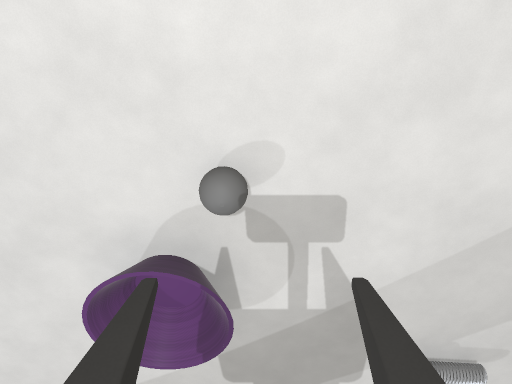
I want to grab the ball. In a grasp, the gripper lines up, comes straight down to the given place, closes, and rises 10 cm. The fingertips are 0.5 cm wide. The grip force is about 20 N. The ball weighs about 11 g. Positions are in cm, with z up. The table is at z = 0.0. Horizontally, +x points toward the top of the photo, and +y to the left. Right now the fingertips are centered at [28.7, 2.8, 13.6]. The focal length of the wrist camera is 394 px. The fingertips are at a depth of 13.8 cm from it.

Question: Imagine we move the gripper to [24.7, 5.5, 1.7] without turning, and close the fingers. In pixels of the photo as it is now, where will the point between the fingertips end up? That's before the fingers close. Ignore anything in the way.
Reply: [214, 189]

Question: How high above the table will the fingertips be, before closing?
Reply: 1.7 cm

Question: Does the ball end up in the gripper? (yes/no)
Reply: yes

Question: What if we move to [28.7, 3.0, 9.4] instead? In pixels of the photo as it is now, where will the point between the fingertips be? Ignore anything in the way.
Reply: [252, 210]

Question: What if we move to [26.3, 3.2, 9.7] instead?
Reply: [246, 254]

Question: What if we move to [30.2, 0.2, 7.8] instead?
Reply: [313, 160]

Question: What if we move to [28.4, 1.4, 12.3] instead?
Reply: [292, 261]

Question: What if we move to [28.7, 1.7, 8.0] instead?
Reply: [279, 193]

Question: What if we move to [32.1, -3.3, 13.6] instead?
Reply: [457, 200]

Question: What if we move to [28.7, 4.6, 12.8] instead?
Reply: [207, 265]

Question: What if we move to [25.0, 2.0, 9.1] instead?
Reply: [271, 265]
